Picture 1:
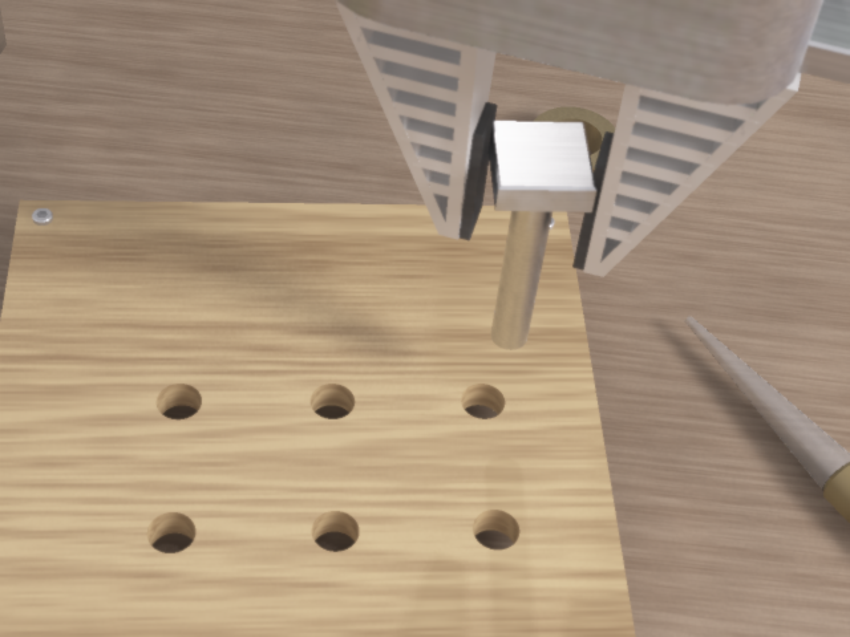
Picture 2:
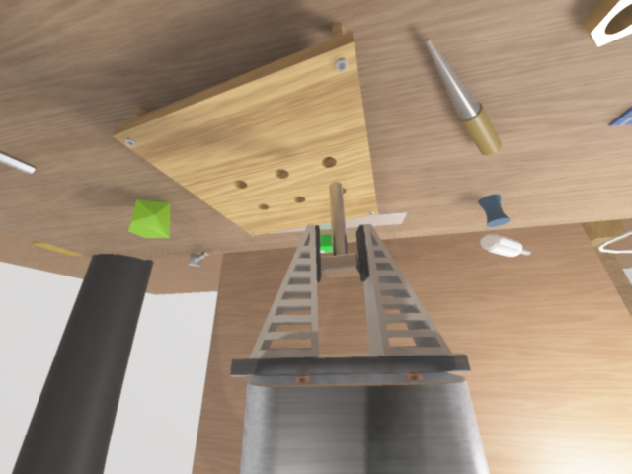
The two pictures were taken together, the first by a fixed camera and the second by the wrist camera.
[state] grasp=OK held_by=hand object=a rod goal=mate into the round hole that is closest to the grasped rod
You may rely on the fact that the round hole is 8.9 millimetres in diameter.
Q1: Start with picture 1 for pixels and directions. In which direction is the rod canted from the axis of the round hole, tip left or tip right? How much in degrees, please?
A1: 0°
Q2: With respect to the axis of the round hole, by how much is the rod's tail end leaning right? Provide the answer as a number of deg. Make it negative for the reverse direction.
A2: 0
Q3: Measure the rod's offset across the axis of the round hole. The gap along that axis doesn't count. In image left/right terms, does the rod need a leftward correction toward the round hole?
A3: Yes
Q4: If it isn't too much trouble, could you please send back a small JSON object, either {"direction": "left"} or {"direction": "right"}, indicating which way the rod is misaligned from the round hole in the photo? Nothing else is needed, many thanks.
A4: {"direction": "right"}
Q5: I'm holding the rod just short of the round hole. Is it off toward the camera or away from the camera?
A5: It's off away from the camera.
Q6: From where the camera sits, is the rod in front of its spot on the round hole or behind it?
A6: behind
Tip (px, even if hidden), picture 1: (508, 337)
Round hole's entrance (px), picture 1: (483, 401)
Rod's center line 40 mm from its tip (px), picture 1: (536, 190)
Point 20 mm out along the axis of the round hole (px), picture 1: (494, 338)
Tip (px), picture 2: (335, 185)
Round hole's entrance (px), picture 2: (328, 162)
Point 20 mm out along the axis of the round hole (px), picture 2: (330, 191)
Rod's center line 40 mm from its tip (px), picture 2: (340, 255)
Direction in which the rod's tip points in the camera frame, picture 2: [-0.02, -0.92, 0.40]
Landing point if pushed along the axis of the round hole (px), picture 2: (333, 159)
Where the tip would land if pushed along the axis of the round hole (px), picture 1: (498, 394)
